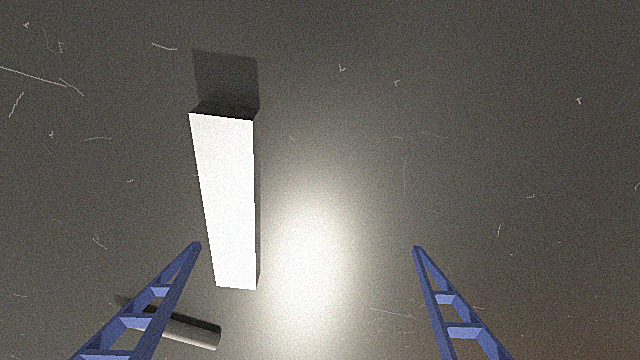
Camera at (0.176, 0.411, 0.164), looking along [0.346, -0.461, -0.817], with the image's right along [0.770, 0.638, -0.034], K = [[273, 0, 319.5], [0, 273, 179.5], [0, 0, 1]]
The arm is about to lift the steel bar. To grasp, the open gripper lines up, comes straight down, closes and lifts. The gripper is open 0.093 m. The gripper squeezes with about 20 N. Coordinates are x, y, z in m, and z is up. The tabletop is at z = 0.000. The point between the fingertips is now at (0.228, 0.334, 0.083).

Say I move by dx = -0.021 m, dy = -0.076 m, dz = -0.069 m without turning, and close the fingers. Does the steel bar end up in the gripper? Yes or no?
Yes

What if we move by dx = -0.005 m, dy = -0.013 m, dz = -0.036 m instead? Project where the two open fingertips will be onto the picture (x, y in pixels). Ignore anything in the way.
(207, 203) and (372, 205)

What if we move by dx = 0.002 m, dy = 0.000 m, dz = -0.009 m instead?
(211, 231) and (409, 235)

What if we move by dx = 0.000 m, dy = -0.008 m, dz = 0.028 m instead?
(162, 313) and (413, 320)

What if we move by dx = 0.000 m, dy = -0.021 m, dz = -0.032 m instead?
(206, 220) and (368, 223)

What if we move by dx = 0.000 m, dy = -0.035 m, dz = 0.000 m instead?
(170, 279) and (356, 284)

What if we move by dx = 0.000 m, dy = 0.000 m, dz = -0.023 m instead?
(218, 210) and (401, 213)

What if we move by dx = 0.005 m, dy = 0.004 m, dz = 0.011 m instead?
(206, 264) and (434, 270)
